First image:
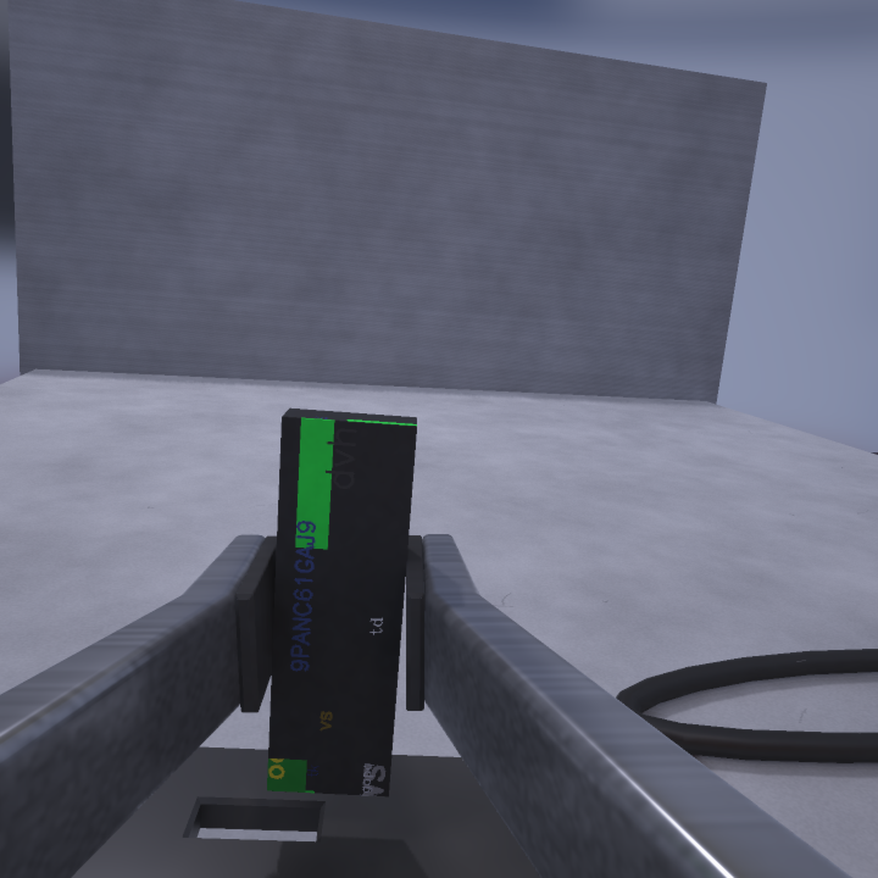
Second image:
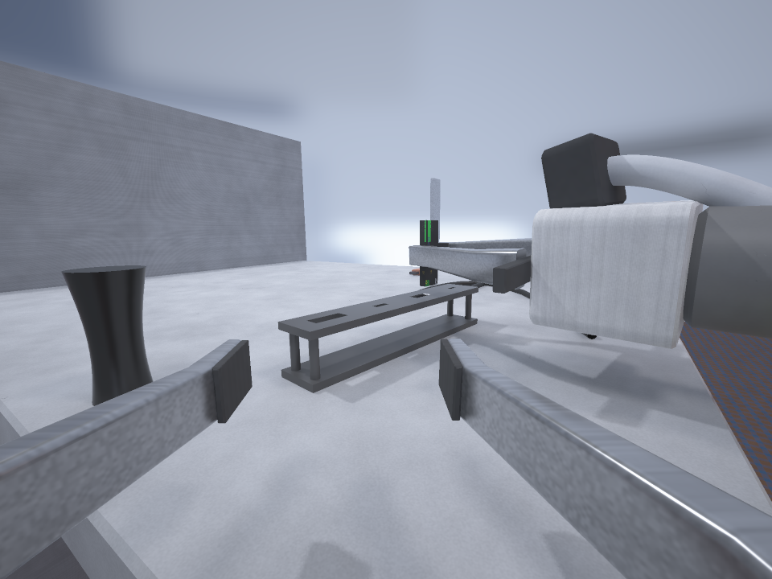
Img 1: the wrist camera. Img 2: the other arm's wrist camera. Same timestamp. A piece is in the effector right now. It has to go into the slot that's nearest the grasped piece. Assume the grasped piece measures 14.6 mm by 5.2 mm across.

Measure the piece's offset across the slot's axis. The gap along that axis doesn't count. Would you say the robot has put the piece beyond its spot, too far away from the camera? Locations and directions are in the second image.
Yes

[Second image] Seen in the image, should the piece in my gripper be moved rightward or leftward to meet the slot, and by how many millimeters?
Leftward, 5.8 mm
